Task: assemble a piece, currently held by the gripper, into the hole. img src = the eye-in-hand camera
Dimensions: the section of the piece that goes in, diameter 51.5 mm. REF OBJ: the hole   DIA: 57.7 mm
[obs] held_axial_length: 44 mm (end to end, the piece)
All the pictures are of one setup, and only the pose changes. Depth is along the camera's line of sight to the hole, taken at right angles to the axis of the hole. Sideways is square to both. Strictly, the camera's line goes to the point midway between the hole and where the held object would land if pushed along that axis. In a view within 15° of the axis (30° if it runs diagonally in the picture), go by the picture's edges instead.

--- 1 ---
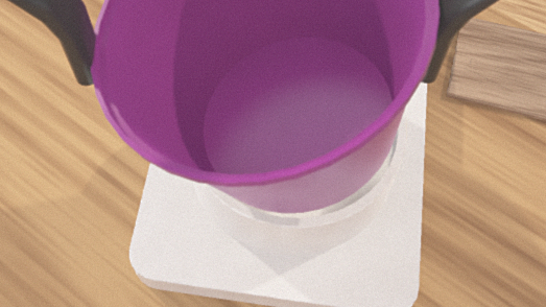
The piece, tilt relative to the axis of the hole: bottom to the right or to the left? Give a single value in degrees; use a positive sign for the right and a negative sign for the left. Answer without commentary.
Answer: 13
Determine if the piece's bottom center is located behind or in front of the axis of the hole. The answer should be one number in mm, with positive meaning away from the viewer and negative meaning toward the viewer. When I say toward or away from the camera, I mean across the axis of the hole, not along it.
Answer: -7
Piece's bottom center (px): [296, 119]
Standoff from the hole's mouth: 14 mm

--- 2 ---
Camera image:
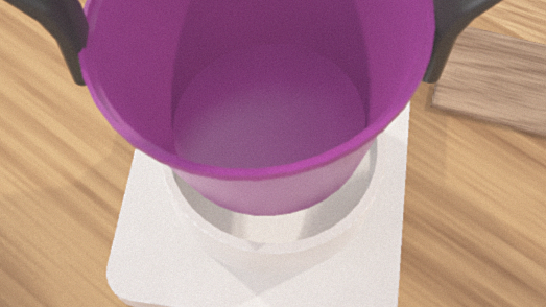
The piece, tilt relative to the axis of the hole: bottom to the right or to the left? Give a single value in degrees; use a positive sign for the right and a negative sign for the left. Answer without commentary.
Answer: 5
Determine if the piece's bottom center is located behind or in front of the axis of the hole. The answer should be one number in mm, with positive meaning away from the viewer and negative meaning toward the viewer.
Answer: -1
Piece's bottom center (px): [268, 123]
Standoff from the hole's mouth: 13 mm

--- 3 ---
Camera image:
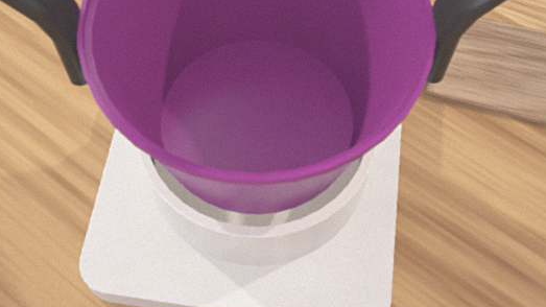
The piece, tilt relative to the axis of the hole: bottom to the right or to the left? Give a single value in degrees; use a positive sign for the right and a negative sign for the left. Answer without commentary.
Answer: 0
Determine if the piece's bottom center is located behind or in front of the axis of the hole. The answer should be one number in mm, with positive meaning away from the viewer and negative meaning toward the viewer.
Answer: 0
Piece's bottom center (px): [256, 121]
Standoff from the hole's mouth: 0 mm

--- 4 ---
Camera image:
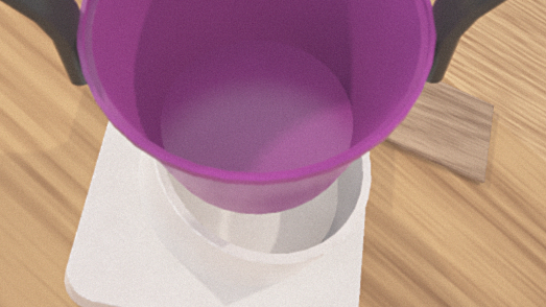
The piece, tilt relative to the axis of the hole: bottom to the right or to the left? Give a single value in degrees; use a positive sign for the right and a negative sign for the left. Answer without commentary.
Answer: 16
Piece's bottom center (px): [256, 121]
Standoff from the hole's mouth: 11 mm

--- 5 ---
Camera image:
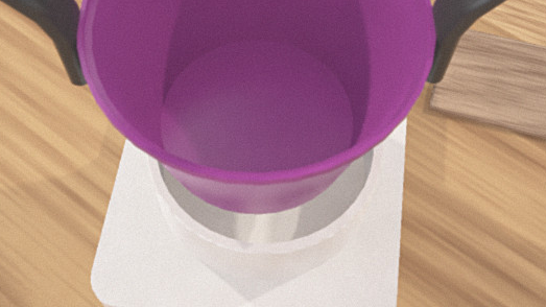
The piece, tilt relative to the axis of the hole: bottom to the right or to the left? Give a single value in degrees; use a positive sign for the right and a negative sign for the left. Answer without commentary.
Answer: 0
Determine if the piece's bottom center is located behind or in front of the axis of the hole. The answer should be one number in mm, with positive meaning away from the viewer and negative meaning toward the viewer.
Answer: 2
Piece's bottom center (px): [256, 121]
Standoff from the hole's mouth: 6 mm

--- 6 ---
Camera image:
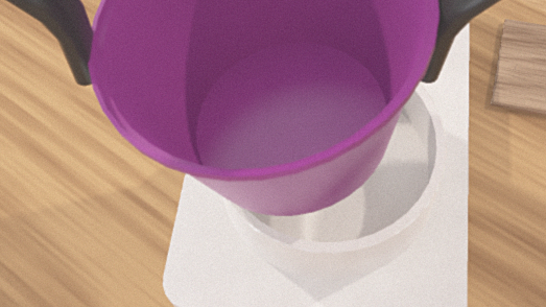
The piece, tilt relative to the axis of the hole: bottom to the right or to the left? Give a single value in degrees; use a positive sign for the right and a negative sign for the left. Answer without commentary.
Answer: 6
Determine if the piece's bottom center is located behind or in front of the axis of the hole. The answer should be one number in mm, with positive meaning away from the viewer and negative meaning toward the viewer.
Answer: 0
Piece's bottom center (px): [290, 123]
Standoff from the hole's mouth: 10 mm
